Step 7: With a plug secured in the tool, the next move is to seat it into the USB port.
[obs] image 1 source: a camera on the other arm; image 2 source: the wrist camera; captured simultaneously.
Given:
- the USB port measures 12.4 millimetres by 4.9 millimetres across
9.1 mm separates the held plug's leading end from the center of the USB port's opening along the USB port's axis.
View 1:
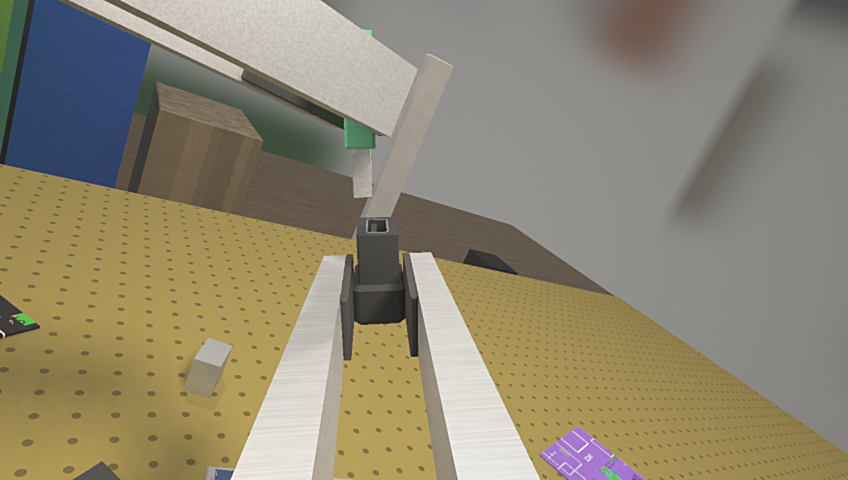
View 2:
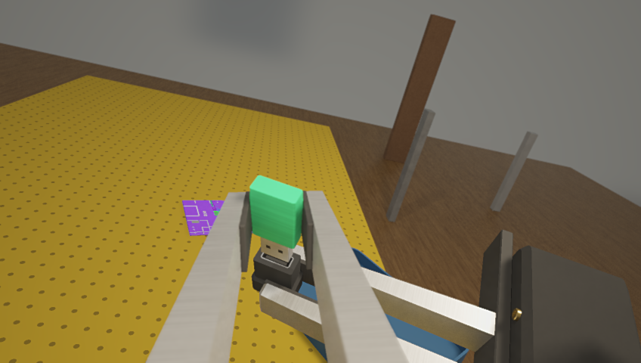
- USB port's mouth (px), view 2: (277,257)
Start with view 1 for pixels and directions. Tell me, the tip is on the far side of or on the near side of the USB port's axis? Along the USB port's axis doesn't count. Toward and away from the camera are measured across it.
Near side
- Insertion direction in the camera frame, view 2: [-0.07, 0.70, 0.71]
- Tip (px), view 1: (363,193)
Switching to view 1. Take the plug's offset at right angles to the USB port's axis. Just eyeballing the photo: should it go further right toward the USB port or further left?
It should go further right.
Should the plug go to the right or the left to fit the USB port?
It should go to the right.
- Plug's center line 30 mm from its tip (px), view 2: (276,204)
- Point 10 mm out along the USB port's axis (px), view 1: (376,188)
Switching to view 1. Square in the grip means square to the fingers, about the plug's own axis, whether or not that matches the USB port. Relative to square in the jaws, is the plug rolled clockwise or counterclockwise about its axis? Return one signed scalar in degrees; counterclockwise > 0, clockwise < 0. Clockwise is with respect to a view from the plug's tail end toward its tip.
-26.8
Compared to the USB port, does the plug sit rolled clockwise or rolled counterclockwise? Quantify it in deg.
0.0 deg
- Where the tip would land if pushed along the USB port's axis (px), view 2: (277,265)
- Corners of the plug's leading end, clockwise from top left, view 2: (266,243), (293,253), (288,262), (260,252)
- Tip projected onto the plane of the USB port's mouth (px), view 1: (364,227)
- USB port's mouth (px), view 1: (377,225)
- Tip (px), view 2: (277,252)
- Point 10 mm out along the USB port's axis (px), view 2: (277,244)
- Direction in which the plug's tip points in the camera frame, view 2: [-0.08, 0.69, 0.72]
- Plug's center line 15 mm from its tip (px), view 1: (360,133)
